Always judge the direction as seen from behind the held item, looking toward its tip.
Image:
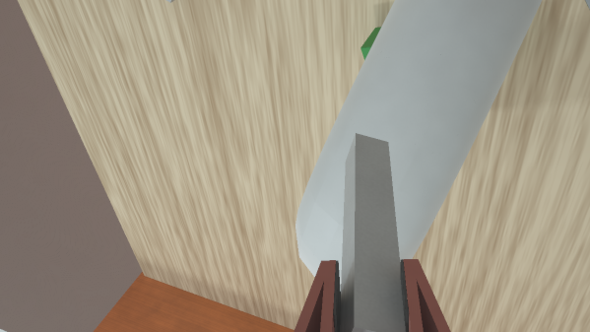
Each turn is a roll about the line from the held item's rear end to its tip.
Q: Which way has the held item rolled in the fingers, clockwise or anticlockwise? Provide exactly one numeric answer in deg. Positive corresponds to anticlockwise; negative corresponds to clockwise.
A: -19
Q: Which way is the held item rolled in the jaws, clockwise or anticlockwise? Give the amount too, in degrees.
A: Clockwise, 19 degrees
